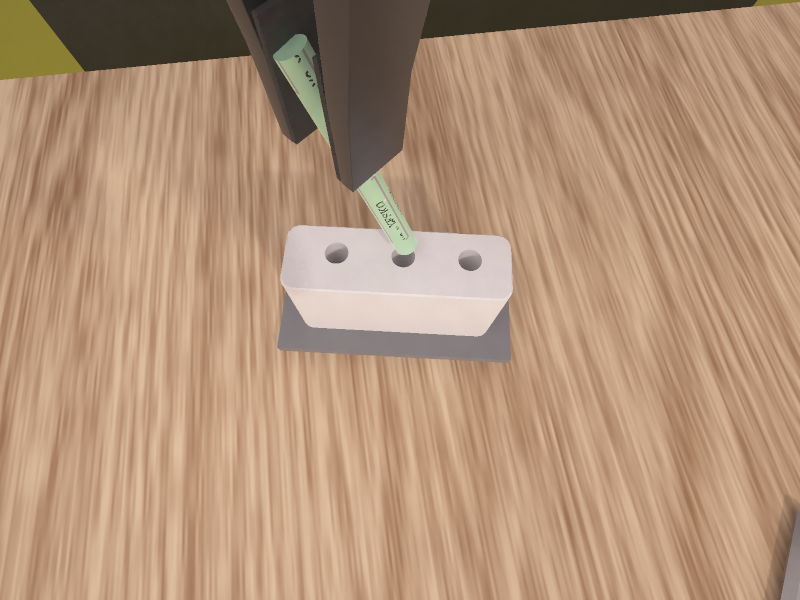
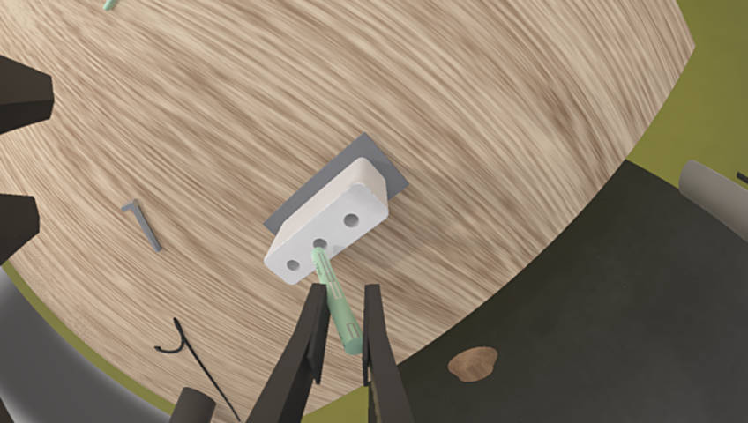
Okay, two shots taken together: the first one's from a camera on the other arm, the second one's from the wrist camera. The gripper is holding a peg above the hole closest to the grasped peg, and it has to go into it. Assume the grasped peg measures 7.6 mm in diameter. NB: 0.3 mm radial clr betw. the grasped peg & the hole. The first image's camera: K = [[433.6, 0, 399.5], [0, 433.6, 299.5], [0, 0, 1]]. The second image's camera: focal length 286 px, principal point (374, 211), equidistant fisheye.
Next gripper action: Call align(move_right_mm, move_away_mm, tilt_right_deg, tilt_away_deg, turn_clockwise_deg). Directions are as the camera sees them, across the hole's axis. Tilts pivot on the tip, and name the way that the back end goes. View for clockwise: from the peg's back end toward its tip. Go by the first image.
align(-0.8, -0.9, 21, -6, 0)
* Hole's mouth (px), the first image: (403, 256)
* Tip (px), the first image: (406, 245)
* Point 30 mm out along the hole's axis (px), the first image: (405, 208)
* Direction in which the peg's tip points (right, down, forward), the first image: [0.33, 0.44, 0.83]
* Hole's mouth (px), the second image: (320, 244)
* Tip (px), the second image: (318, 253)
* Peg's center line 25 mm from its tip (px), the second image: (327, 277)
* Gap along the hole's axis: 6.6 mm
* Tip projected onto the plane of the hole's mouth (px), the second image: (320, 246)
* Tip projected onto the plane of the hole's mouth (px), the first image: (405, 254)
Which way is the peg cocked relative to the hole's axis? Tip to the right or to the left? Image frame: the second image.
Left
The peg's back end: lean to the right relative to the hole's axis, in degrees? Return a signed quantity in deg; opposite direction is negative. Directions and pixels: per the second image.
15
